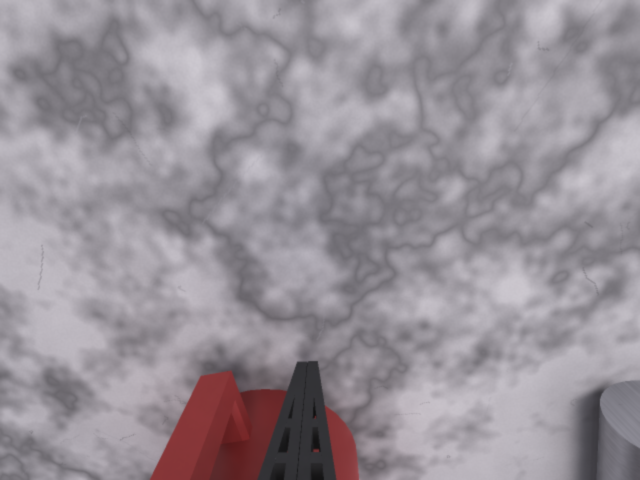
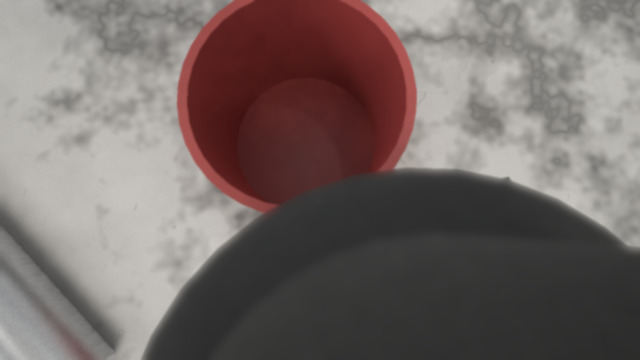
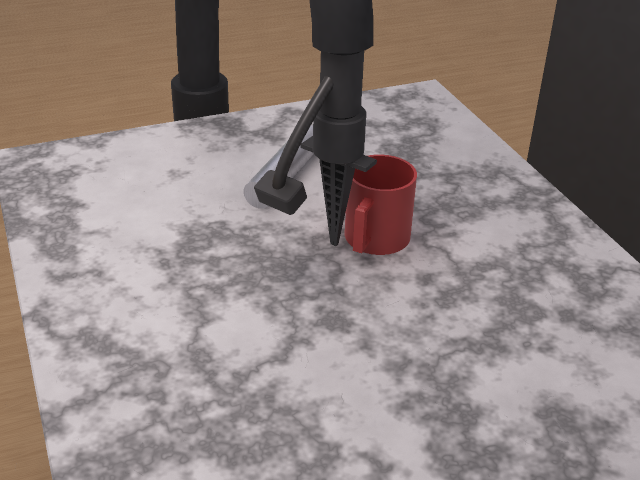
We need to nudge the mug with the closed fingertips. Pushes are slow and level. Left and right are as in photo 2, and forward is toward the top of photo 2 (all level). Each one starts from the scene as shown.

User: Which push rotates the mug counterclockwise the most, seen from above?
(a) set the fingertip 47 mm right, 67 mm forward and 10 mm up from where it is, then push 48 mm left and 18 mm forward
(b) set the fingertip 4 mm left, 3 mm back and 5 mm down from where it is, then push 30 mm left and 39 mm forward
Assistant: (a)
